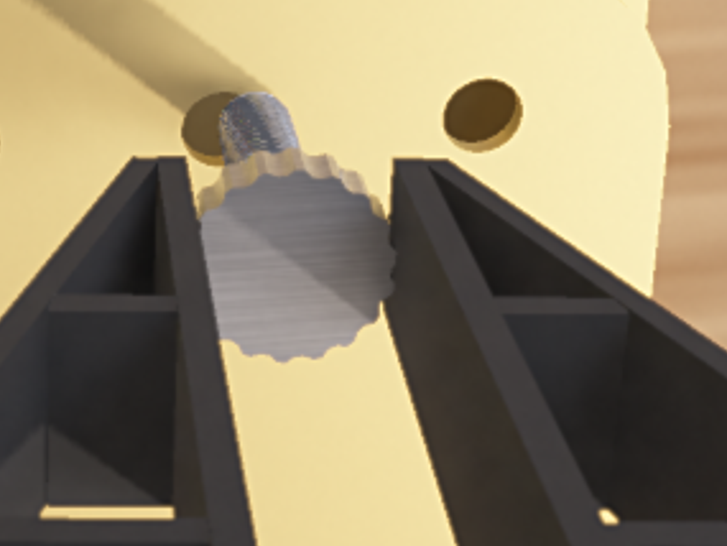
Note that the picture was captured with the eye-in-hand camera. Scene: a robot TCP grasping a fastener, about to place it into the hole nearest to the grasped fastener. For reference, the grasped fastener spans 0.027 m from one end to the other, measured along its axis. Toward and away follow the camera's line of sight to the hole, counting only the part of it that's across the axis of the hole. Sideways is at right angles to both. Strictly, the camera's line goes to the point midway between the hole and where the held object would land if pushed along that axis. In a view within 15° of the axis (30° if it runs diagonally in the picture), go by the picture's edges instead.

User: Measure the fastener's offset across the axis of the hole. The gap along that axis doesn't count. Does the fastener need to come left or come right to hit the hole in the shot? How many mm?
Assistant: Left, 2.6 mm

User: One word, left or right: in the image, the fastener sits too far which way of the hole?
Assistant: right

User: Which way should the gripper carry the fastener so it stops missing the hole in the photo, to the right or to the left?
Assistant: It should carry it to the left.

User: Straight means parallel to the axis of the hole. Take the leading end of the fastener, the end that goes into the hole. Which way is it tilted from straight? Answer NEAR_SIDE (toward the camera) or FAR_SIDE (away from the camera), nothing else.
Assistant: FAR_SIDE

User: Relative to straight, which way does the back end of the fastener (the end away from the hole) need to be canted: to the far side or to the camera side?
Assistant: Far side

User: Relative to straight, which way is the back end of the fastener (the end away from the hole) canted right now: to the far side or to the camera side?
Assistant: Camera side

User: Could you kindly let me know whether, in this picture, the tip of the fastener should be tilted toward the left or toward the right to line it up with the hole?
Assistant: The tip should be tilted toward the left.

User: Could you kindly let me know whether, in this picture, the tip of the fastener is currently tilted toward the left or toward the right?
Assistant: The tip is tilted toward the right.

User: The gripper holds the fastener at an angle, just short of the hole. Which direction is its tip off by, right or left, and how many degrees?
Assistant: Right, 3 degrees
